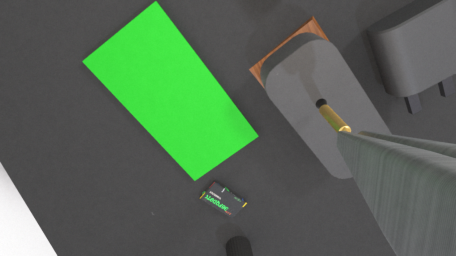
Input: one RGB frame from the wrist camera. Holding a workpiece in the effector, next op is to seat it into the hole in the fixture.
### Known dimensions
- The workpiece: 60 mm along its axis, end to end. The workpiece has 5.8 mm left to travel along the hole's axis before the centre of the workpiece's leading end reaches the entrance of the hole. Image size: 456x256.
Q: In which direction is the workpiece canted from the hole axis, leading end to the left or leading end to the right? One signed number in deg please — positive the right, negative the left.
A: -3
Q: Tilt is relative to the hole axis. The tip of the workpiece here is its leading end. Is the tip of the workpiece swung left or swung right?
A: It's swung left.
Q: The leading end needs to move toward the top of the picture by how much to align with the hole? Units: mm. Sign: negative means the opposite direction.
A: 0.8
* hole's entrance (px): [321, 103]
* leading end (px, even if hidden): [324, 109]
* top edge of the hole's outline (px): [322, 98]
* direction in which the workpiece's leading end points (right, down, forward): [-0.06, -0.44, 0.89]
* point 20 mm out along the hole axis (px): [333, 119]
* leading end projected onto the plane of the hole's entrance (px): [320, 105]
